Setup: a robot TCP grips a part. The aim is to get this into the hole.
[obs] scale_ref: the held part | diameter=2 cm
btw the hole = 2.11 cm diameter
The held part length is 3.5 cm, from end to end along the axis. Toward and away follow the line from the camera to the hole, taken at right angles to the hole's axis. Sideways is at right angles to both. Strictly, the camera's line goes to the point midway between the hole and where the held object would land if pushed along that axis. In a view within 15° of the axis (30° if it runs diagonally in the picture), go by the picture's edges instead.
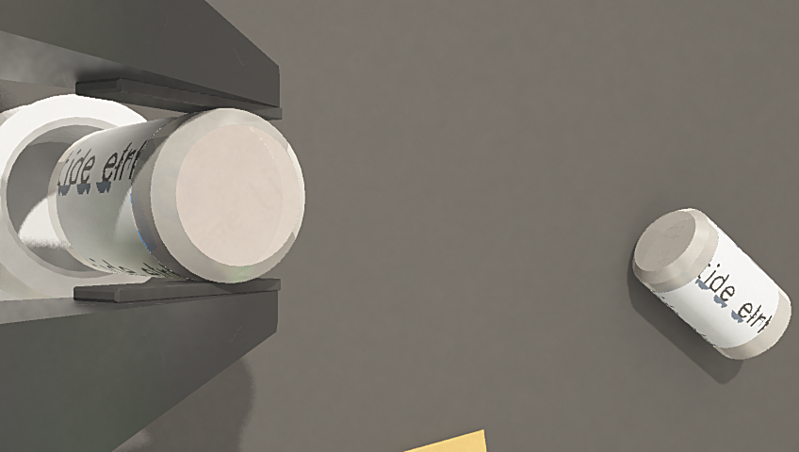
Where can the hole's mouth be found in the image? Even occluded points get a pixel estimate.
(85, 197)
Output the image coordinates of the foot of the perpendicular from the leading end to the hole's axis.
(92, 194)
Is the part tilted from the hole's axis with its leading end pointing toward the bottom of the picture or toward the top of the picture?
up
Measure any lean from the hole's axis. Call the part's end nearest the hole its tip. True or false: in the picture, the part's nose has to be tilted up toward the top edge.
False
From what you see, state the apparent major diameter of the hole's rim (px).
152
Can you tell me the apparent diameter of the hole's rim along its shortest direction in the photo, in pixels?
145
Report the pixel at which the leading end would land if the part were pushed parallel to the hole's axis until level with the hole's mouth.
(106, 204)
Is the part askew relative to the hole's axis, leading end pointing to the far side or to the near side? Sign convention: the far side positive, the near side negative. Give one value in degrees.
-3.4
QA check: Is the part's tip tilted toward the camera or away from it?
The tip is tilted 3.4° toward the camera.
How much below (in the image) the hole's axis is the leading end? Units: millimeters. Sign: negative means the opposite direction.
2.0
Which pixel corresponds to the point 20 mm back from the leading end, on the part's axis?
(178, 198)
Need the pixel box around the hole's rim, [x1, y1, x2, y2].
[7, 123, 158, 271]
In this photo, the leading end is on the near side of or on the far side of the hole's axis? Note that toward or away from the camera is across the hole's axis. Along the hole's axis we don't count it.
far side
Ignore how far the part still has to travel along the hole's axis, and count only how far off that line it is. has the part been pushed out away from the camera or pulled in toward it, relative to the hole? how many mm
pushed out away from the camera, 2.2 mm
